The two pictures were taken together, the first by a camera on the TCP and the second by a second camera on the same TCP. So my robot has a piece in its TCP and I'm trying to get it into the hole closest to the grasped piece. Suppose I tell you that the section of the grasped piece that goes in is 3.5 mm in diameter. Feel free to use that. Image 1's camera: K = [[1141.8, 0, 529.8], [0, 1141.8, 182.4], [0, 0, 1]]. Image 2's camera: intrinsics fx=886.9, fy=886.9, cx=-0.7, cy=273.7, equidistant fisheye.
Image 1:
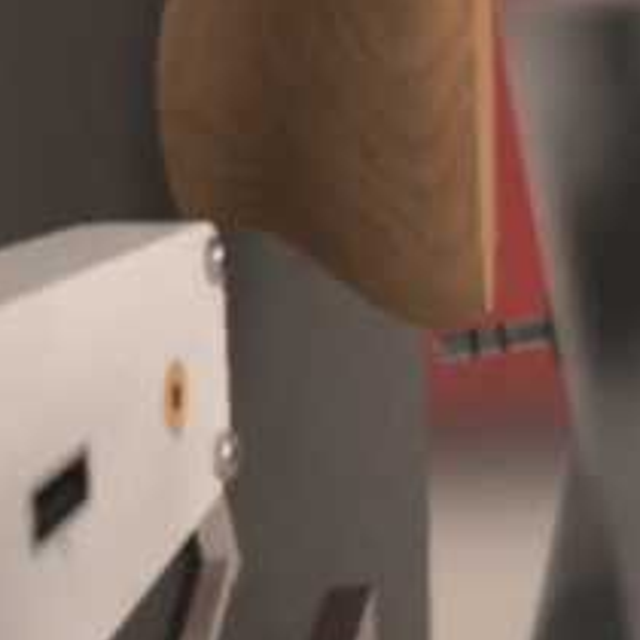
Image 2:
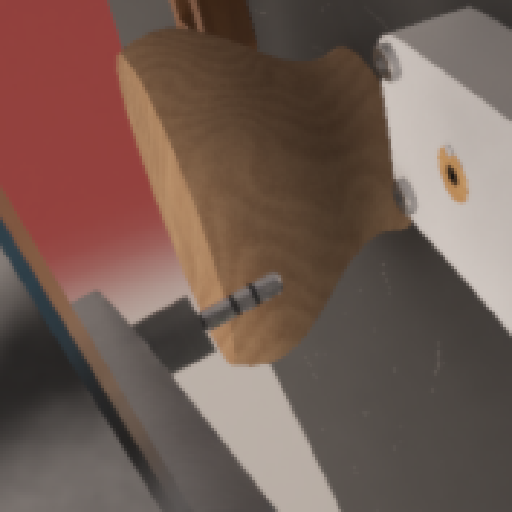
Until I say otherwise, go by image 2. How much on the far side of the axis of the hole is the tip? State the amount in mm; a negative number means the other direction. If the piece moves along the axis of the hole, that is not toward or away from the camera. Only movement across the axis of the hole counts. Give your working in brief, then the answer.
Image 2: tip at (280, 280), hole at (452, 175)
Image 1: tip at (437, 347), hole at (175, 397)
Let g be the gap along the axis, d the offset away from image 2's camera, and s the offset downward in image 2
s ≈ 5.6 mm
In image 2 it looks 30.8 mm out along the axis: 0.92 g + 0.4 d - 0.01 s = 30.8
In image 1 it looks -5.3 mm across the axis (down is positive): -0.81 d - 0.59 s = -5.3
Solving: g = 32.5 mm, d = 2.5 mm
Answer: +2.5
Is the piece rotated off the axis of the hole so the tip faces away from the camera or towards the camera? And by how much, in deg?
4° towards
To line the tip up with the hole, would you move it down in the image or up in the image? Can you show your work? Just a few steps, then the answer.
Tip at (280, 280), hole at (452, 175)
Gap along the axis ≈ 32.5 mm
Pushed straight in, it lands at (459, 210)
Its miss has a component of 35.4 px down in the image
Scale that way ≈ 6.28 px/mm
Offset = 35.4 / 6.28 = 5.6 mm
Answer: Up
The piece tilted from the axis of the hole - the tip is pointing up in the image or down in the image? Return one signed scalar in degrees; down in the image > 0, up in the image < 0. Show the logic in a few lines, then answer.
Tip at (280, 280)
20 mm back along its center line: (167, 341)
If it were straight, that would be at (160, 324)
The difference has a component of 18.7 px down in the image
At about 6.46 px/mm, that's 18.7 / 6.46 = 2.9 mm
Its tail end leans asin(2.9 / 20) = 8° that way, so its tip points up in the image
Answer: -8
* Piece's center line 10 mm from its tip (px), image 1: (518, 334)
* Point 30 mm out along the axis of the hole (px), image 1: (419, 392)
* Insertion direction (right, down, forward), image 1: [-1.00, 0.02, 0.00]
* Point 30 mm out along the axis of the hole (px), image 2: (285, 238)
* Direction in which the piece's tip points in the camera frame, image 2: [0.86, -0.48, -0.16]
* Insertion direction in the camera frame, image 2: [0.93, -0.34, -0.11]
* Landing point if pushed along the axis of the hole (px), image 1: (169, 353)
